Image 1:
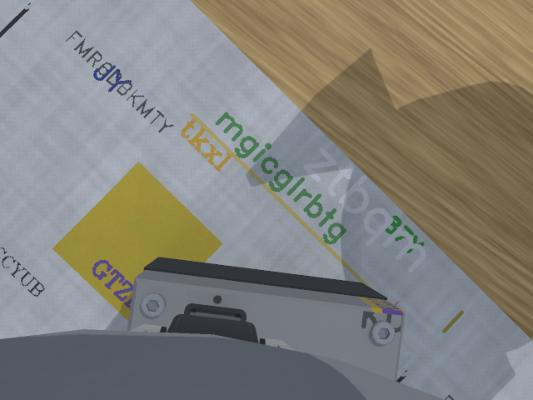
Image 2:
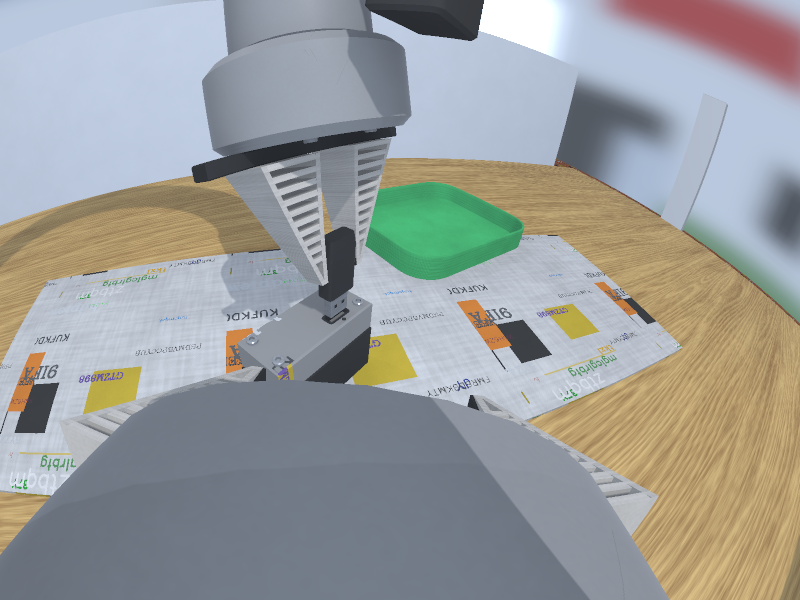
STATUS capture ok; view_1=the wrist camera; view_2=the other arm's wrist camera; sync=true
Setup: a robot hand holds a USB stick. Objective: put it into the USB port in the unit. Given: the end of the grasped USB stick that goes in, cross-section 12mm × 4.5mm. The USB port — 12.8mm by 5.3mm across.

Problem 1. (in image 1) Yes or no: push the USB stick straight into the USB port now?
Yes. It's lined up and straight, so slide it straight in.
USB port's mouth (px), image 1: (214, 321)
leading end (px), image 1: (214, 324)
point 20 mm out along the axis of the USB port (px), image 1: (211, 343)
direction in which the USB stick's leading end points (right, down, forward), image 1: [-0.06, 0.00, 1.00]
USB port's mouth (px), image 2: (335, 314)
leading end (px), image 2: (335, 310)
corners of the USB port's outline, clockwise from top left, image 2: (323, 318), (340, 306), (347, 310), (331, 323)
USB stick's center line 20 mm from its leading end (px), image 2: (336, 277)
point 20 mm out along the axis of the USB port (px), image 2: (336, 281)
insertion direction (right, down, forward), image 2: [-0.13, 0.79, 0.60]
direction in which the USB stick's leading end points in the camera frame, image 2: [-0.13, 0.79, 0.60]
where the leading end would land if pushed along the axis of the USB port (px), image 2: (335, 314)
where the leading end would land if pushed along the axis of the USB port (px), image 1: (214, 321)
